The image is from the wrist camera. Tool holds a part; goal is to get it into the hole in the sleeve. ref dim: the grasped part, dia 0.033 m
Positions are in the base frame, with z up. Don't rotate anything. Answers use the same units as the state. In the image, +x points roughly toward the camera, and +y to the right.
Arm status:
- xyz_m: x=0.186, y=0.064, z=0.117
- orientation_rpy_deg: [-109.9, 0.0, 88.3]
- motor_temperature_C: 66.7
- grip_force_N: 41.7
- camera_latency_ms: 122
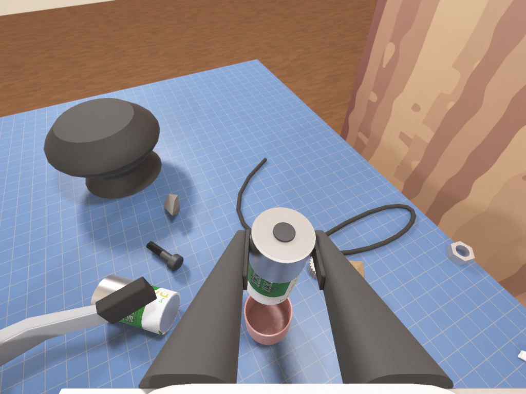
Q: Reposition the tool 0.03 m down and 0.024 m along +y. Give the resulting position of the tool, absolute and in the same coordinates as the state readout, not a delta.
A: x=0.186, y=0.088, z=0.087

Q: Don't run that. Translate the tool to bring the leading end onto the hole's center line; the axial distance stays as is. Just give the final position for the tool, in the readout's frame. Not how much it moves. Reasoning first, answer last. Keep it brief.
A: Now at x=0.186, y=0.064, z=0.117
Move by x=0.008, y=0.000, z=0.000
x: 0.186 + 0.008 = 0.194
y: 0.064 + 0.000 = 0.064
z: 0.117 + 0.000 = 0.117
Answer: x=0.194, y=0.064, z=0.117
